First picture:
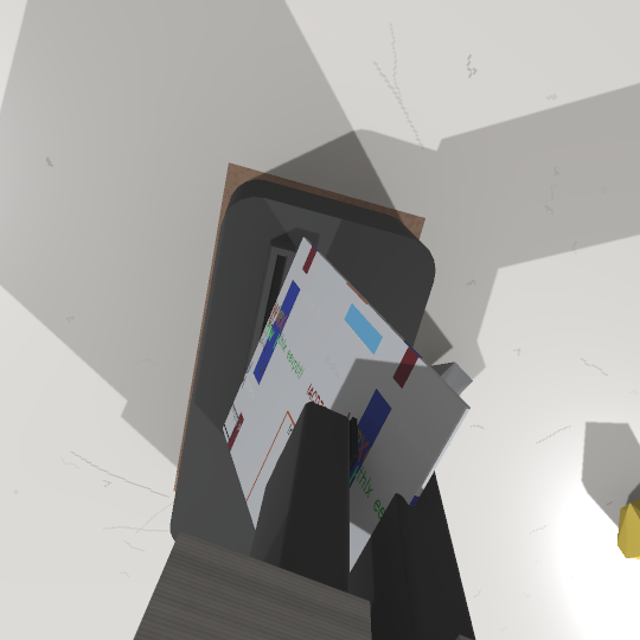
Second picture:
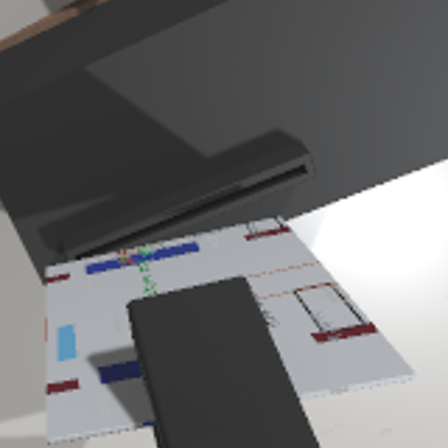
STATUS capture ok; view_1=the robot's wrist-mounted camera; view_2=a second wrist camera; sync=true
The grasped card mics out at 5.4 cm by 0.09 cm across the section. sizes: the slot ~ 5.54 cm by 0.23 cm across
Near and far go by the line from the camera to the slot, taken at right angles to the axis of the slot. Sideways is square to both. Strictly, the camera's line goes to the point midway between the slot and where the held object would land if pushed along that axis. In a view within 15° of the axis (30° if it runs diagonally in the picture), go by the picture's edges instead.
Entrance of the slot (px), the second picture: (186, 216)
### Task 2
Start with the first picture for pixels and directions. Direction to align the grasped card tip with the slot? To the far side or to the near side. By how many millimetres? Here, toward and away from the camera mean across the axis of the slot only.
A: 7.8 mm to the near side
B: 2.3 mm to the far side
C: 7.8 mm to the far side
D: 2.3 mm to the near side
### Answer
C
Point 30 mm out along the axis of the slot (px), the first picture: (258, 406)
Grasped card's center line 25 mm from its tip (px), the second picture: (173, 279)
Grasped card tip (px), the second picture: (160, 244)
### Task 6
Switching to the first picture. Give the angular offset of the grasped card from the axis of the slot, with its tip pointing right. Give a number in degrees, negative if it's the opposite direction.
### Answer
-12
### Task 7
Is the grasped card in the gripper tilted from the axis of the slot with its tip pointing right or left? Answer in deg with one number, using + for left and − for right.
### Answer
12
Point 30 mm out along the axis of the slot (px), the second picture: (214, 282)
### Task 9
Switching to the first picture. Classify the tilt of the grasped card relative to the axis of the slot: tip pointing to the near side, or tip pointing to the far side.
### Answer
Near side
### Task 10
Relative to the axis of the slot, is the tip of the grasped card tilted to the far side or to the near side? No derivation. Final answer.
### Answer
Near side
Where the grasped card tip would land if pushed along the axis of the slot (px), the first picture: (262, 331)
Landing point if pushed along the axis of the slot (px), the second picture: (156, 232)
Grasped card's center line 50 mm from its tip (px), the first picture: (315, 439)
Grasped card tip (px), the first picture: (262, 338)
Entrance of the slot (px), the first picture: (260, 359)
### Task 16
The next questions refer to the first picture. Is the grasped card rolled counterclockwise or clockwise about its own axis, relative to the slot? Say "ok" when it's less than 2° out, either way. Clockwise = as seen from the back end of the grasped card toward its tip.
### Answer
Clockwise
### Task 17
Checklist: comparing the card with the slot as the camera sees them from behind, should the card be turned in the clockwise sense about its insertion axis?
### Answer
No
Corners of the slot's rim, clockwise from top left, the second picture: (74, 256), (303, 164), (306, 173), (78, 263)
